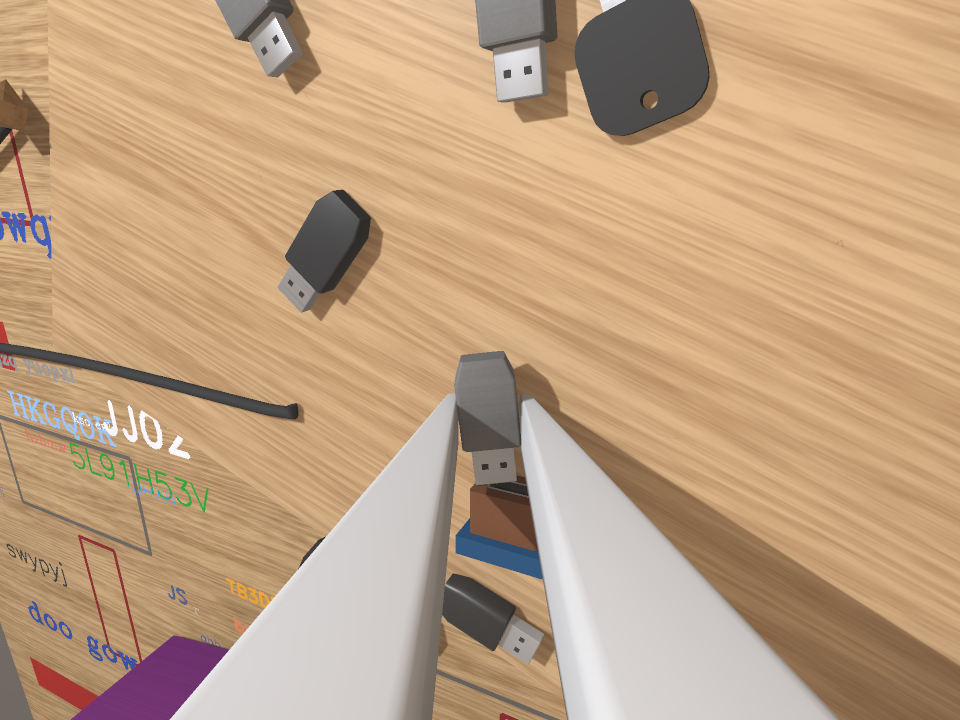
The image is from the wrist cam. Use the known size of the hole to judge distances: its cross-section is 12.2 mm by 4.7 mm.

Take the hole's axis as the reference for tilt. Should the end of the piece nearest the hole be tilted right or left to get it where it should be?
left
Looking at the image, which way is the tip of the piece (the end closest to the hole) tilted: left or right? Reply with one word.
right
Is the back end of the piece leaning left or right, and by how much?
Left, 6°
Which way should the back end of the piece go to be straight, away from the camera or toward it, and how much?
Toward the camera, 3 degrees.
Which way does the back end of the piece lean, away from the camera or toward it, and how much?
Away from the camera, 3 degrees.
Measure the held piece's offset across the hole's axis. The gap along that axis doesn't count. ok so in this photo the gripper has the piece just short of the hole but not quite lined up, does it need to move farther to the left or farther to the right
farther to the right
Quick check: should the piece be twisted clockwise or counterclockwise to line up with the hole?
clockwise
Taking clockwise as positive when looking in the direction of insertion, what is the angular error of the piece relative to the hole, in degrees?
-25°
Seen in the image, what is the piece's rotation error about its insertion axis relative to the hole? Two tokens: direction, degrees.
anticlockwise 25
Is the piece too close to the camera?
No.
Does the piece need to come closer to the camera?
Yes.
